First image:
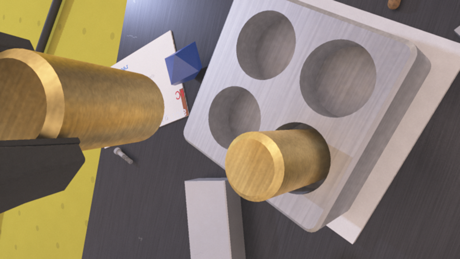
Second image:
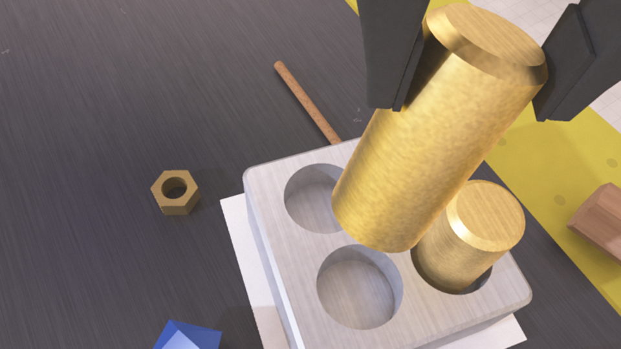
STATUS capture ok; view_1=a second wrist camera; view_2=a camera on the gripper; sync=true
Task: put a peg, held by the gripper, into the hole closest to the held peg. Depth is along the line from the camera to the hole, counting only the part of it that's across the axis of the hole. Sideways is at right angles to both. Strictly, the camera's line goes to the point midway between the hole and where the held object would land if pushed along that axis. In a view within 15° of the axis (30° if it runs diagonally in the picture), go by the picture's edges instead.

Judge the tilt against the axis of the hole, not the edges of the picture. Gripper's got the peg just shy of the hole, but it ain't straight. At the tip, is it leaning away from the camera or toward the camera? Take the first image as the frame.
Away

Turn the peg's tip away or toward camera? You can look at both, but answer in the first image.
toward

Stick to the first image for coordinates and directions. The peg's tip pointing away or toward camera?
away

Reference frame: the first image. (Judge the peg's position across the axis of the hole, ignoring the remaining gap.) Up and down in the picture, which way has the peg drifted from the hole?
Up

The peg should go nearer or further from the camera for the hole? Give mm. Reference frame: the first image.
Nearer, 2.8 mm.
